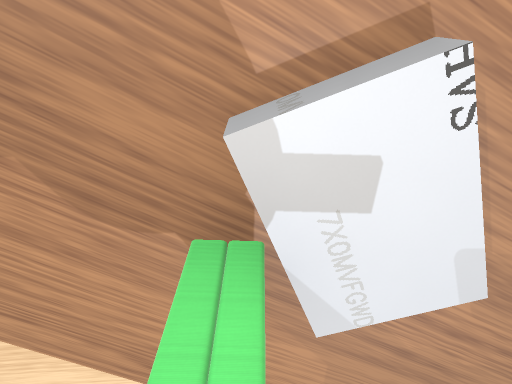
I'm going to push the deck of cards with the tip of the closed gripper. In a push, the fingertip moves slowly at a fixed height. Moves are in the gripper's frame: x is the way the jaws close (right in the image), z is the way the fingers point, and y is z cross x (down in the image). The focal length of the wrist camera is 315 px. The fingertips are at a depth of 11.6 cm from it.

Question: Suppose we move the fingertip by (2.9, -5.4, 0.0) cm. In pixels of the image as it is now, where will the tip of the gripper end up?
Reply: (326, 123)

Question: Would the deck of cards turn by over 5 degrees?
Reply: Yes

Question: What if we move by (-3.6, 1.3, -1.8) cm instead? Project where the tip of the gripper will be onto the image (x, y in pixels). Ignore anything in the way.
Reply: (119, 327)

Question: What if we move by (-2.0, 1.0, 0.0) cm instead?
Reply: (177, 283)

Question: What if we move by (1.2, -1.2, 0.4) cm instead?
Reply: (261, 231)

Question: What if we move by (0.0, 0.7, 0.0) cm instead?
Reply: (229, 278)

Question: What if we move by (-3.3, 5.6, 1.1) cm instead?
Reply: (166, 334)

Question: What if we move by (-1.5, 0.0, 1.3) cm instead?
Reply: (193, 241)

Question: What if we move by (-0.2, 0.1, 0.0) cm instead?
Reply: (224, 266)
